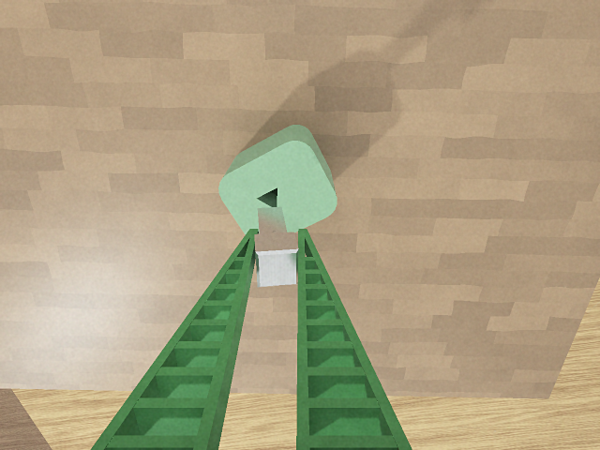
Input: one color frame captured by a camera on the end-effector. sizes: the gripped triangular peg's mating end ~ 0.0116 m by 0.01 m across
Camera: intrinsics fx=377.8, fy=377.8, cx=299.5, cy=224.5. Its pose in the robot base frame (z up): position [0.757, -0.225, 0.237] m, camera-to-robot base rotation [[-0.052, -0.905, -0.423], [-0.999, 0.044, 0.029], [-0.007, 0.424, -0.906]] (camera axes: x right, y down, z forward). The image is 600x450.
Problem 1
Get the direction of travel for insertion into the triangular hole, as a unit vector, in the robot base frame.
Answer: [0.00, 0.00, -1.00]

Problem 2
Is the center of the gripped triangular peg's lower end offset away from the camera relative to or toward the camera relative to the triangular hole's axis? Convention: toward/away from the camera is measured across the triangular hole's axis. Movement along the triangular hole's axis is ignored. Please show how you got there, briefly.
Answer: Tip at [269, 213], triangular hole at [270, 198]
Gap along the axis ≈ 26.1 mm
Pushed straight in, it lands at [273, 194]
Its miss has a component of 4.9 px toward the camera
Scale that way ≈ 1.72 px/mm
Offset = 4.9 / 1.72 = 2.8 mm
Answer: toward

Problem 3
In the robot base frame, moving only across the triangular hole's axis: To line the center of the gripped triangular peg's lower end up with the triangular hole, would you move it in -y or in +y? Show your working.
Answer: Move right ≈ -1.3 mm, along [-0.27, -0.96, 0.00]
Move away from the camera ≈ 2.8 mm, along [-0.96, 0.27, 0.00]
y: -1.3 × -0.96 + 2.8 × 0.27 = 2.0 mm
Answer: +y

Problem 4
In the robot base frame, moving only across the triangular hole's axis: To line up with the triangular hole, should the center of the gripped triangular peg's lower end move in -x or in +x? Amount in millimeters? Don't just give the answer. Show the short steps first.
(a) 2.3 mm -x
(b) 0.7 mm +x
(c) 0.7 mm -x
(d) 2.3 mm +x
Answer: Move right ≈ -1.3 mm, along [-0.27, -0.96, 0.00]
Move away from the camera ≈ 2.8 mm, along [-0.96, 0.27, 0.00]
x: -1.3 × -0.27 + 2.8 × -0.96 = -2.3 mm
Answer: a

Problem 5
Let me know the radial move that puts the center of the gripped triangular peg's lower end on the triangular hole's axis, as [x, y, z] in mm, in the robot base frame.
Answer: [-2.4, 2.0, 0.0]

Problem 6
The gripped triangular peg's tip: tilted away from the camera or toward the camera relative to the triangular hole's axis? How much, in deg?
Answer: 0 degrees

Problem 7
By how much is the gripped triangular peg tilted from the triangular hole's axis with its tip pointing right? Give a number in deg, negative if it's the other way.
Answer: -8

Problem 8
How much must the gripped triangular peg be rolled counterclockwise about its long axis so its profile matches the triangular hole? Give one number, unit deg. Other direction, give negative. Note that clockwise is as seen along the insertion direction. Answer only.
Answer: 28

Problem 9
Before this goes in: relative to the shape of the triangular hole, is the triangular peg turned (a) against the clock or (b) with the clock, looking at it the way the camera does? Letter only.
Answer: b

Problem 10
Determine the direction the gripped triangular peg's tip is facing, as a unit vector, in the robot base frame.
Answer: [0.04, 0.14, -0.99]
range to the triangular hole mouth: 20.7 cm
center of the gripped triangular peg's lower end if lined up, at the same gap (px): [266, 218]
